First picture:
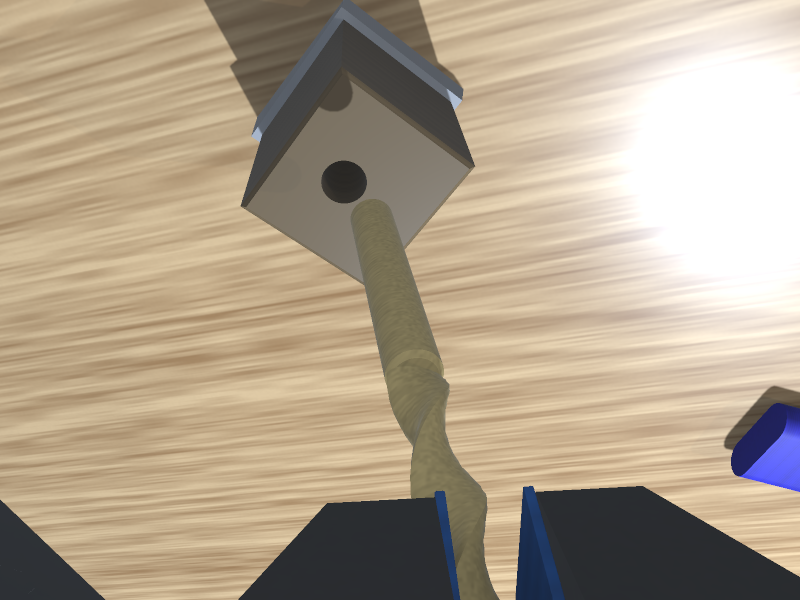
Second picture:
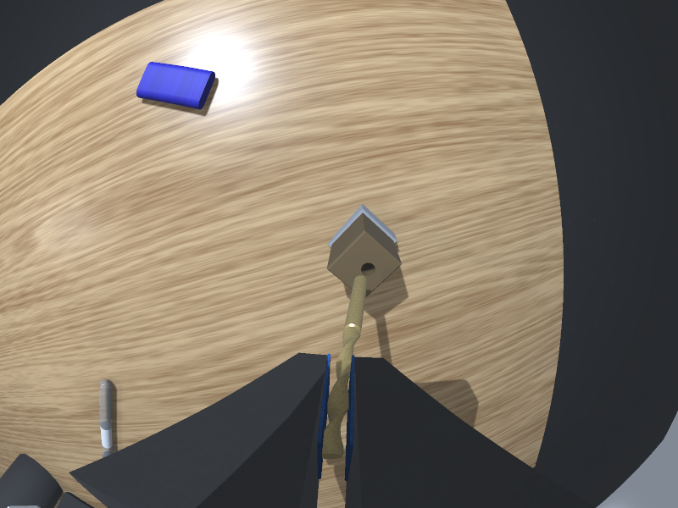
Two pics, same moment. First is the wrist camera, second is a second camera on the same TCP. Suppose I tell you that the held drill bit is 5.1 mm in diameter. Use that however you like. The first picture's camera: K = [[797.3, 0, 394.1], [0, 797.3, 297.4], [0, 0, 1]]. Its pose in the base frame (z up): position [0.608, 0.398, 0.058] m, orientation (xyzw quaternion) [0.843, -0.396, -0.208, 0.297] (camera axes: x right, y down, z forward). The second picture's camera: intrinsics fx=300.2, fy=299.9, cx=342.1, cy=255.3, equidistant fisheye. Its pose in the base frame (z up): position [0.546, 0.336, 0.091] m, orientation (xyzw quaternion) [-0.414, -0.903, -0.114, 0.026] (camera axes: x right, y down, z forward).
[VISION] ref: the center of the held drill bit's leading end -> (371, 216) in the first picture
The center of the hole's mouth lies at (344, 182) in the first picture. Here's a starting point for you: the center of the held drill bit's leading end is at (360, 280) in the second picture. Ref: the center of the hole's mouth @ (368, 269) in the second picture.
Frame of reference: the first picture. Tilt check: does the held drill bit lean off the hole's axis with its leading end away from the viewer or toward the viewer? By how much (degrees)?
0°
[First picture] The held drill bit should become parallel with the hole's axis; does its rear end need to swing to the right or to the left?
left
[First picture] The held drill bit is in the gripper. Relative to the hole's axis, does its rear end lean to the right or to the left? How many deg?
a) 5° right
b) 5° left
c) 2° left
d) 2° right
a
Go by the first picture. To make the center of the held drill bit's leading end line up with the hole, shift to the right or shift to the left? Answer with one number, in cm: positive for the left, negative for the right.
0.3
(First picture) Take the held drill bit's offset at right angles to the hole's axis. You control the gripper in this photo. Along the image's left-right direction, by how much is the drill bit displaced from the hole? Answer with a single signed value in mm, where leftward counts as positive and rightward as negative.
-3 mm
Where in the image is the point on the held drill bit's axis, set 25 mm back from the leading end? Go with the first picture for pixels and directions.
(400, 324)
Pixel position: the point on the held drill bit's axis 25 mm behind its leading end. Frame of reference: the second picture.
(354, 315)
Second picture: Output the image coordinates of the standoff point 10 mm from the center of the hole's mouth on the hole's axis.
(369, 280)
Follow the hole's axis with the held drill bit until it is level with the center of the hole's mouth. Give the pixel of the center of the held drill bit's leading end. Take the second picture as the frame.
(360, 268)
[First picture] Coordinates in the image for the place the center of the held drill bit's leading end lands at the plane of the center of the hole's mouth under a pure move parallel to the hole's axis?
(369, 182)
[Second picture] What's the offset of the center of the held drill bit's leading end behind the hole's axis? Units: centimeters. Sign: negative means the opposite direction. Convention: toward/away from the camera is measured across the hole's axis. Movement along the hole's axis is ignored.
-0.1
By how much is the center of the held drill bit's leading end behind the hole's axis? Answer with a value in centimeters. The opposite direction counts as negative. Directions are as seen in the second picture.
-0.1
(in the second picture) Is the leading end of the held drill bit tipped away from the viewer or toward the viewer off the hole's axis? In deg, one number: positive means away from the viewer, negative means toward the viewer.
1
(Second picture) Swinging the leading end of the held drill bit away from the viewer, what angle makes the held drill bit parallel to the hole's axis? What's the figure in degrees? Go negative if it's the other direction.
-1
